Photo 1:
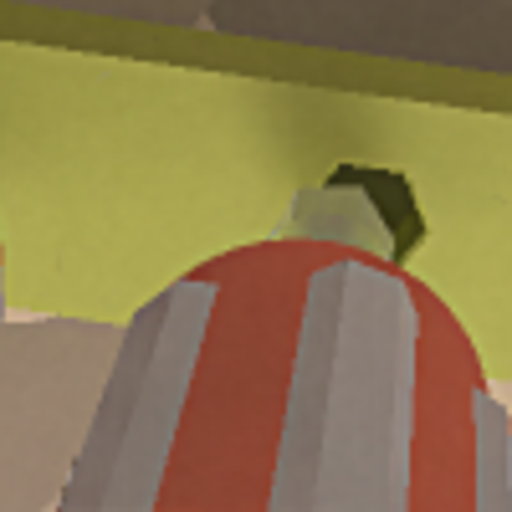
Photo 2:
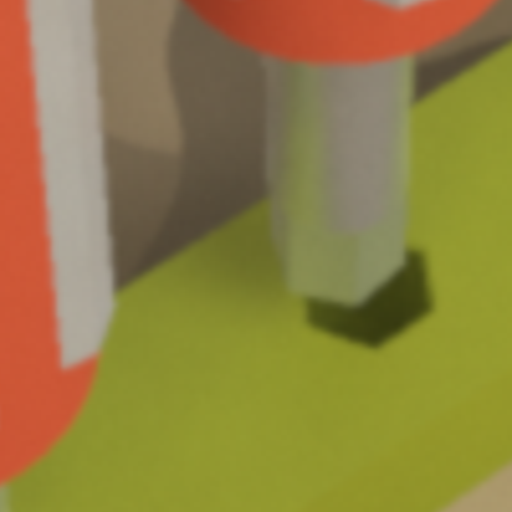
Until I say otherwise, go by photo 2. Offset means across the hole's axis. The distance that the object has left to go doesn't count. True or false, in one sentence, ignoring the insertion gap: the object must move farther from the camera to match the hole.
True, it must move farther from the camera.

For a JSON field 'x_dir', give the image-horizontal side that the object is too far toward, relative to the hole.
left

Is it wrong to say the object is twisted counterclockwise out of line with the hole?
No

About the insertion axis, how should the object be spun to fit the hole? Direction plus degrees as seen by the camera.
CW 8°

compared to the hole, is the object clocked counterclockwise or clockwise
counterclockwise
